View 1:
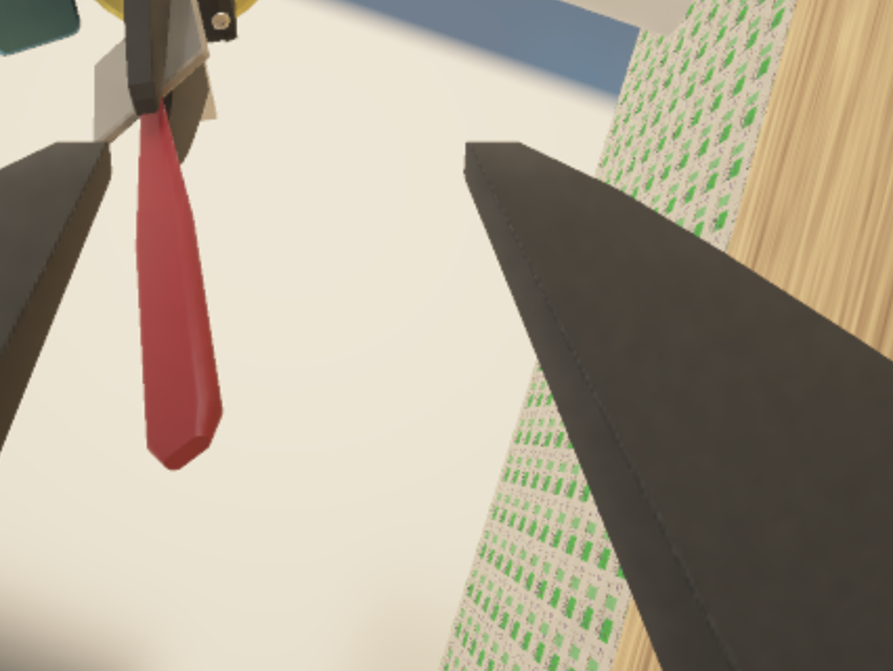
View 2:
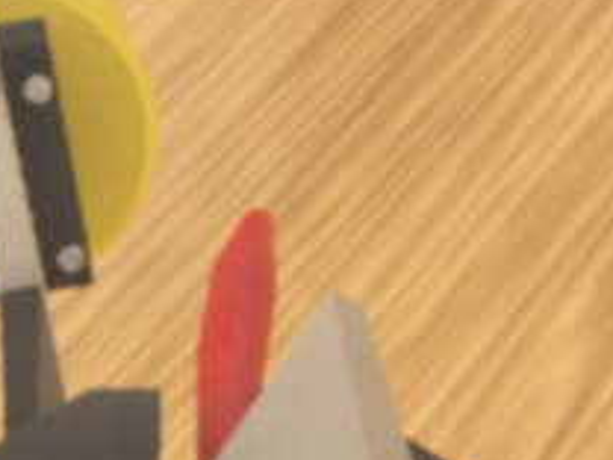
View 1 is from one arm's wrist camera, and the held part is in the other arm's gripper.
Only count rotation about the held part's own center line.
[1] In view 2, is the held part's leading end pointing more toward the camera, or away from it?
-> Away
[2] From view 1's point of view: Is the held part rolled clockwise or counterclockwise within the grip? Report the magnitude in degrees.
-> Counterclockwise, 32°
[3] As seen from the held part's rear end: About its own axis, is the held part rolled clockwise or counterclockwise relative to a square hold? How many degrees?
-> Clockwise, 32°
